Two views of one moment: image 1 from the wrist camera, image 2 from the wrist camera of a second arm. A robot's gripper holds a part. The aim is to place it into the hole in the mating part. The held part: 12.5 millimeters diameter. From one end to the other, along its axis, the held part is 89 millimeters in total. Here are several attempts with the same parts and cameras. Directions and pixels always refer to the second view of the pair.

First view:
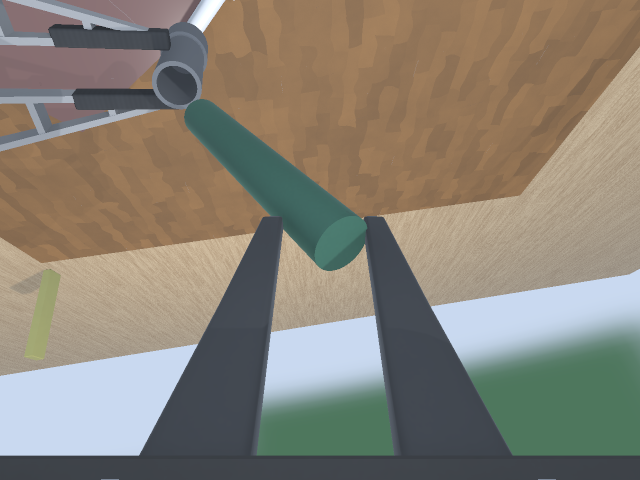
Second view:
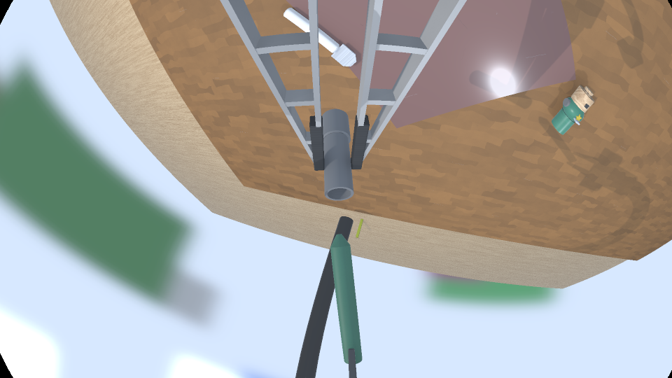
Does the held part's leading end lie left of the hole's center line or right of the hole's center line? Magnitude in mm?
left, 1.5 mm

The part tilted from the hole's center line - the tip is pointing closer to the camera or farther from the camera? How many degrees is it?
closer, 20 degrees

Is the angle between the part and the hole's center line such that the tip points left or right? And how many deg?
left, 3 degrees

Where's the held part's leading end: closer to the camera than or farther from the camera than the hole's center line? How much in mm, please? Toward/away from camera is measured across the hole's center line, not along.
farther, 7.8 mm
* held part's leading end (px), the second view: [339, 234]
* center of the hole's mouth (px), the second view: [339, 194]
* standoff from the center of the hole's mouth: 23.9 mm

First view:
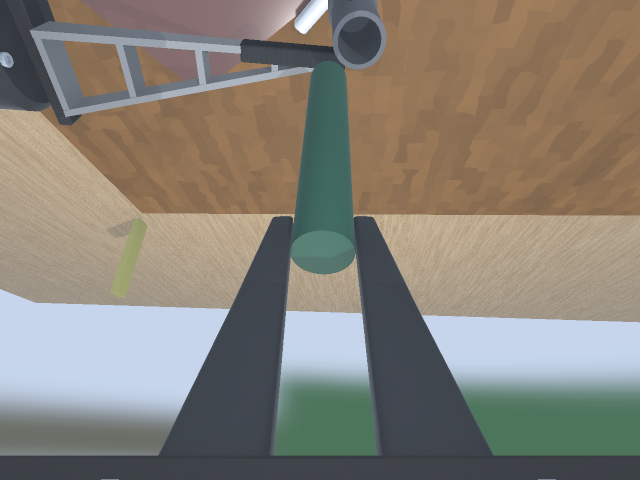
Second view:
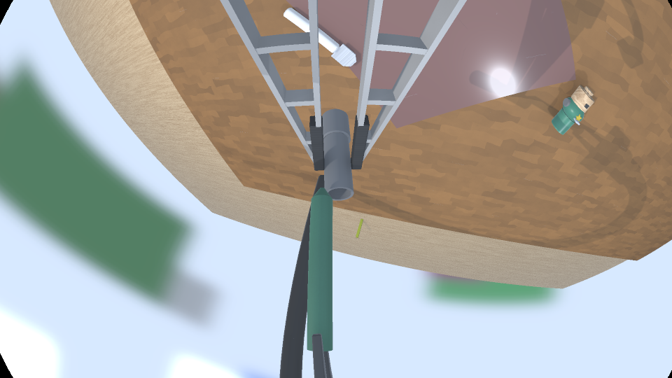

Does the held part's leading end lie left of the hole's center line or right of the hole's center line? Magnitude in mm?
left, 10.2 mm

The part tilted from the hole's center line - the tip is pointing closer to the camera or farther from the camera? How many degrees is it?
farther, 1 degree

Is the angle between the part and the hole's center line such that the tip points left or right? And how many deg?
right, 3 degrees

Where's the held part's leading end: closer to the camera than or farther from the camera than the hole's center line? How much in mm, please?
closer, 9.9 mm
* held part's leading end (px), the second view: [322, 188]
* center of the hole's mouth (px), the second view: [339, 194]
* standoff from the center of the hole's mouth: 1.2 mm

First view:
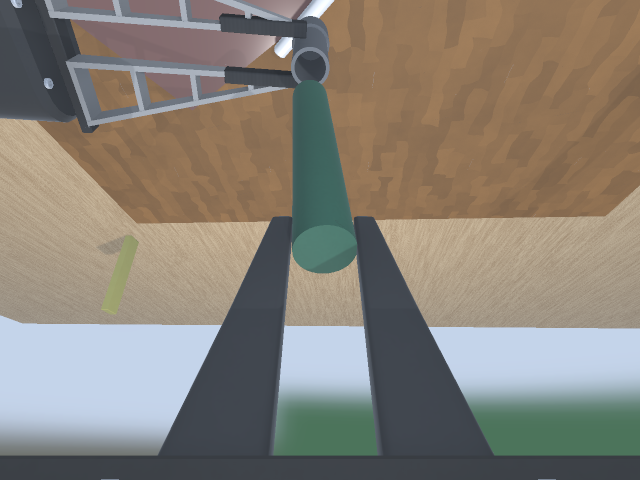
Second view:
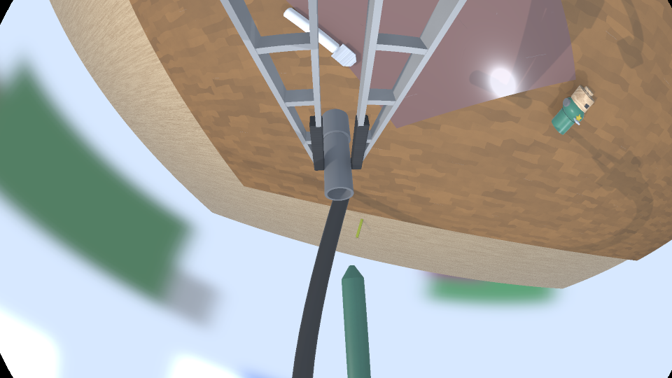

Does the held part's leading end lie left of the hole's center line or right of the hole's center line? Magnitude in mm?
right, 4.7 mm

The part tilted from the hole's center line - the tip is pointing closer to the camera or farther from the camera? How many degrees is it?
closer, 2 degrees

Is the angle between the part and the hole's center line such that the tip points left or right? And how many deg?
0 degrees

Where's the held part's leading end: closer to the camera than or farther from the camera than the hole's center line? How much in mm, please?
closer, 0.1 mm
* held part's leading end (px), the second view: [351, 265]
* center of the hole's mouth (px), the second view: [339, 194]
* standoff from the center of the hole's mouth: 45.7 mm
